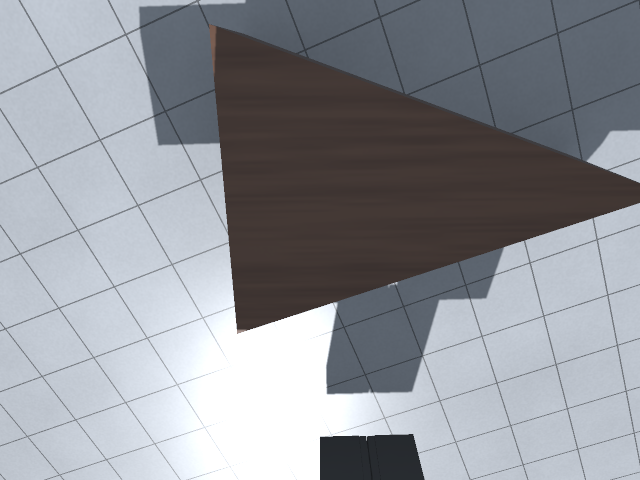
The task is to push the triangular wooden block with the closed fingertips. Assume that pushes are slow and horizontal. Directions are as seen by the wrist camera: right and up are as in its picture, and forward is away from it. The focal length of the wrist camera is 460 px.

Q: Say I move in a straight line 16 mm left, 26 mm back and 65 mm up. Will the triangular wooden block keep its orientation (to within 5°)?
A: No.

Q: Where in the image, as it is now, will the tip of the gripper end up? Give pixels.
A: (304, 197)

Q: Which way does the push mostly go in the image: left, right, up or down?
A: up

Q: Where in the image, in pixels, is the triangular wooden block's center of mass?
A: (363, 173)
